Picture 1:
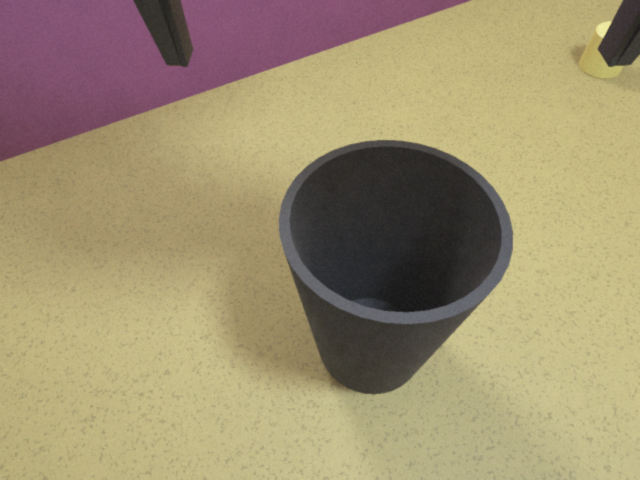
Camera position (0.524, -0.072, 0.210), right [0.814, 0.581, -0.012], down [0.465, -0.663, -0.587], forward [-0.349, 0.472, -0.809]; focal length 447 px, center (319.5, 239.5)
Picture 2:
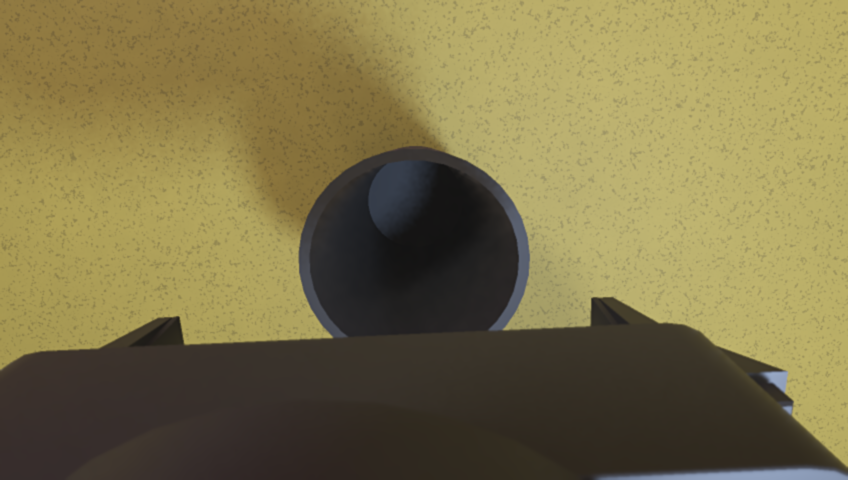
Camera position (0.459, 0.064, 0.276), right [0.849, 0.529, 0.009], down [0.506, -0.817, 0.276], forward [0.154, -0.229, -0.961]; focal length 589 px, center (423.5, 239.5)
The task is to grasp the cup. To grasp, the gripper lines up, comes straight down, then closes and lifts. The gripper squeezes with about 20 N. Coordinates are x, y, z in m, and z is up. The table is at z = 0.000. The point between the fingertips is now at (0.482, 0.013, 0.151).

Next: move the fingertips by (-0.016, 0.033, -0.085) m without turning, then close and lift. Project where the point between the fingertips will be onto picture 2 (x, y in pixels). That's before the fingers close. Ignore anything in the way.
(408, 127)

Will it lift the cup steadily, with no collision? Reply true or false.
false

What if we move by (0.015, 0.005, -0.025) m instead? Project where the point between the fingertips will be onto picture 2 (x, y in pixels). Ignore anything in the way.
(447, 296)

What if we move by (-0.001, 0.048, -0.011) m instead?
(494, 134)
